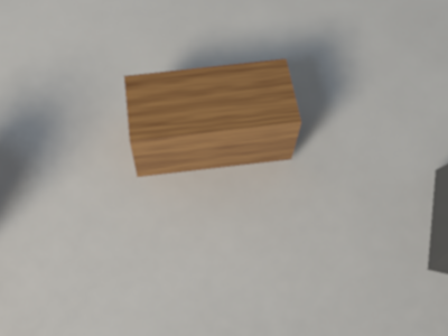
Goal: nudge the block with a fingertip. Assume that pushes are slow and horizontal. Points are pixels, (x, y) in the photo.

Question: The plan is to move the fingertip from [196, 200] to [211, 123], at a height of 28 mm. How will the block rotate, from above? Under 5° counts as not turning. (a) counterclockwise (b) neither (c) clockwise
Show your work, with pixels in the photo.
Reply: In the photo, it goes mostly up.
The center of mass is at [210, 118]. Projected to the push's height, it's at [210, 110].
The push's line passes through the center of mass.
Pushing up, through the center of mass, slides it with almost no turn.
Answer: b
